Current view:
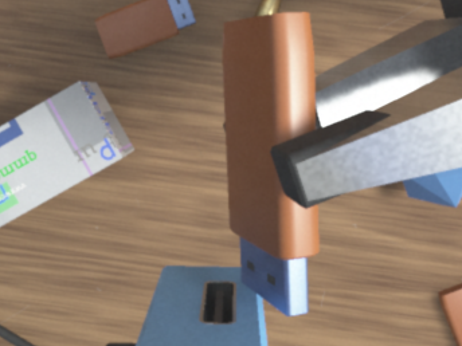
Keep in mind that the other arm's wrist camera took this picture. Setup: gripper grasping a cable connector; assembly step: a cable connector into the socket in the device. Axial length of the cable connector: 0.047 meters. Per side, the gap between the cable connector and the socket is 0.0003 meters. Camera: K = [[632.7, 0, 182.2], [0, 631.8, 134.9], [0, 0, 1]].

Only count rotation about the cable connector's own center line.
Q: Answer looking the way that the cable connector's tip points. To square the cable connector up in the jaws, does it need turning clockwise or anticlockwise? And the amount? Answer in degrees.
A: 10.3 degrees clockwise
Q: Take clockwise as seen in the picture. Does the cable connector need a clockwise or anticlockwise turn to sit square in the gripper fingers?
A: Clockwise
